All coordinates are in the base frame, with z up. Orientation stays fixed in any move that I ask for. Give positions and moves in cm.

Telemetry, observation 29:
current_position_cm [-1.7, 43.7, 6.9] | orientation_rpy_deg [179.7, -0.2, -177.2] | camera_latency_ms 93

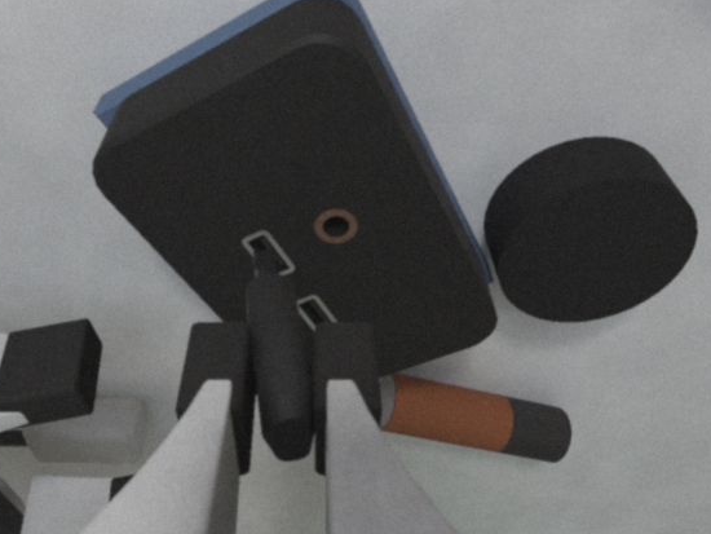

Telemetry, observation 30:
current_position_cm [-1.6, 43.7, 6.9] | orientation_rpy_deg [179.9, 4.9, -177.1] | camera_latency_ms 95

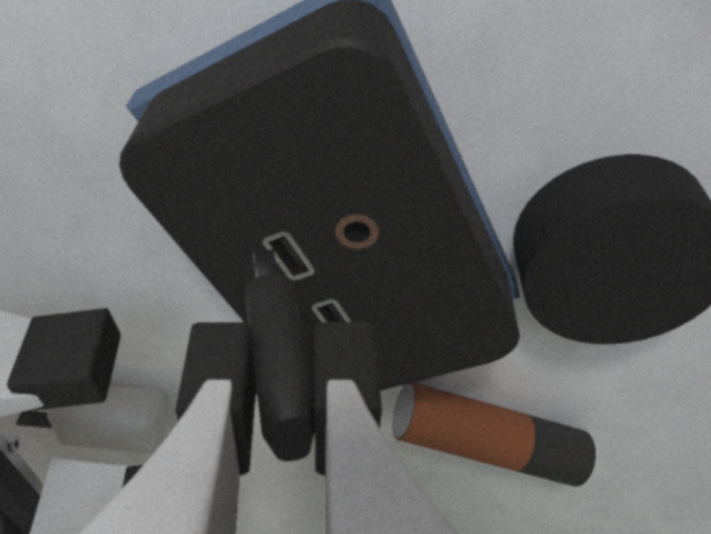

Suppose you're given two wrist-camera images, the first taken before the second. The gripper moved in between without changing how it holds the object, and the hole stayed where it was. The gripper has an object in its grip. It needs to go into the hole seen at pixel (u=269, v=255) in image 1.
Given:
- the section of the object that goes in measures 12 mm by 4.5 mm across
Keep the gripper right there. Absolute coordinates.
[-1.6, 43.7, 6.9]
